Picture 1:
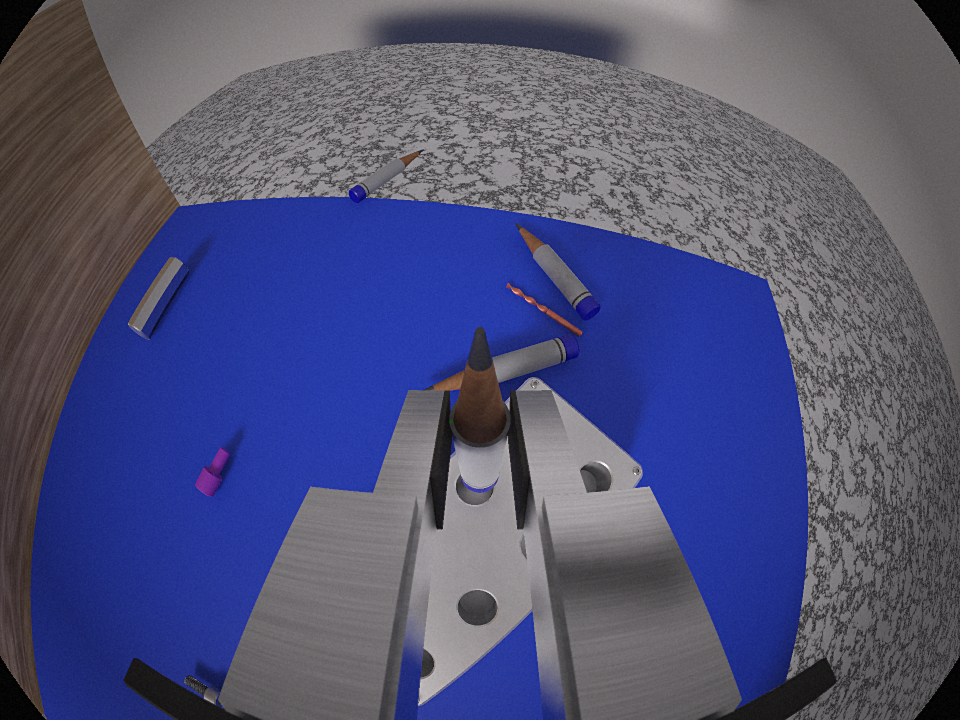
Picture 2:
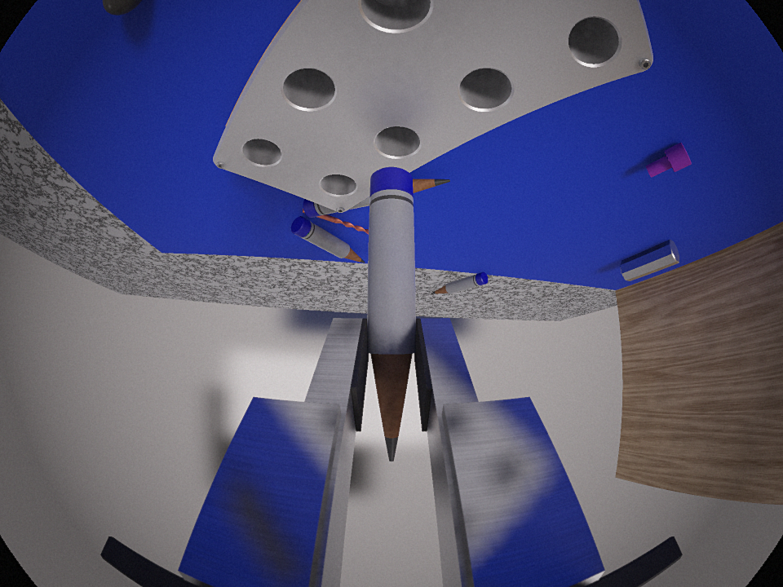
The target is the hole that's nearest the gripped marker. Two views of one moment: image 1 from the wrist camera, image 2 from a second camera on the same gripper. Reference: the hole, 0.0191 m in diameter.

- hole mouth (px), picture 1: (474, 486)
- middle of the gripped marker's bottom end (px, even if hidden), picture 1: (479, 475)
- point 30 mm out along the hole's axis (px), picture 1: (475, 478)
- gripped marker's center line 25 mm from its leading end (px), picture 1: (479, 460)
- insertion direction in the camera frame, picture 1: [-0.02, 0.46, 0.89]
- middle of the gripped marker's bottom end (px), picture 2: (391, 177)
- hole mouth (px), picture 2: (397, 143)
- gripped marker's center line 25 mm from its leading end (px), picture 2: (391, 233)
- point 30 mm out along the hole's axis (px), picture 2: (396, 200)
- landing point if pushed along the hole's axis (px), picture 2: (392, 148)
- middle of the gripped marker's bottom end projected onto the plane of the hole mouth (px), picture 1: (479, 479)
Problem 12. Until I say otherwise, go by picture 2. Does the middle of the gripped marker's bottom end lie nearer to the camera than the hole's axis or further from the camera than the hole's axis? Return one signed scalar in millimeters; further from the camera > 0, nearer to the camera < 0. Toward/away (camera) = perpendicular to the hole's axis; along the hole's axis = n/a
+3.4
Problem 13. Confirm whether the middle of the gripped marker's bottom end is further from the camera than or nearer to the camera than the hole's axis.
further
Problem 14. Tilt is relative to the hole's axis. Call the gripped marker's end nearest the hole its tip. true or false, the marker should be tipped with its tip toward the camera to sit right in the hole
false
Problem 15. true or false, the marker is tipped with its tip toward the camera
true
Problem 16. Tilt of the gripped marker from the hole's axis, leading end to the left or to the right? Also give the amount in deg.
1° left
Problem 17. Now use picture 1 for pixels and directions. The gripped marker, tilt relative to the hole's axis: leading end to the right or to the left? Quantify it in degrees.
1° right
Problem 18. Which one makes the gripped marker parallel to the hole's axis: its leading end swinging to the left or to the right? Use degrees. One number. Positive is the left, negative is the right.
+1
